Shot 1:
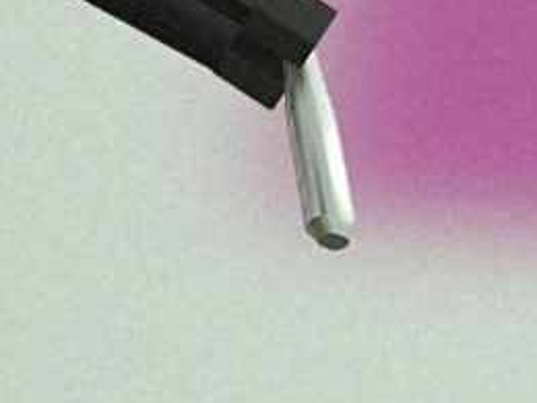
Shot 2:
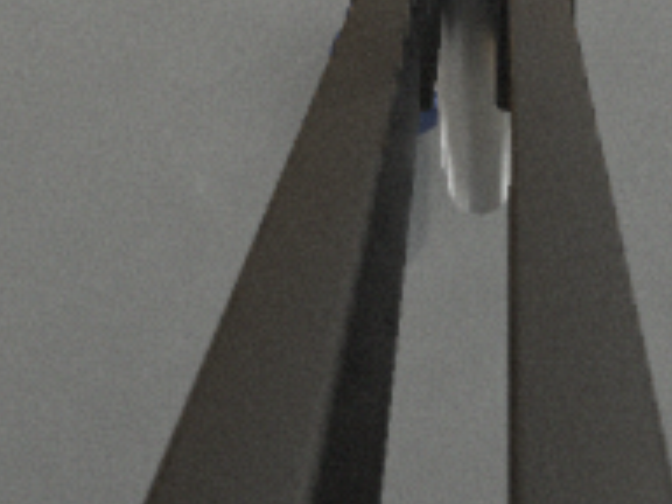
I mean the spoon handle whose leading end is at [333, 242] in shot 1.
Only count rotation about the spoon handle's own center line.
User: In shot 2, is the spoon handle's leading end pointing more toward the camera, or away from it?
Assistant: away

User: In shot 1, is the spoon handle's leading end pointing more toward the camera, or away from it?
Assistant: toward

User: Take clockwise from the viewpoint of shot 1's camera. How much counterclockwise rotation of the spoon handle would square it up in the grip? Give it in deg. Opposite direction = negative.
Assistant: 17

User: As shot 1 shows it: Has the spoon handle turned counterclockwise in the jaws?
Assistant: no

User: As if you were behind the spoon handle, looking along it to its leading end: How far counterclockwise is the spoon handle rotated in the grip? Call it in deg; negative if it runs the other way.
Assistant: 17
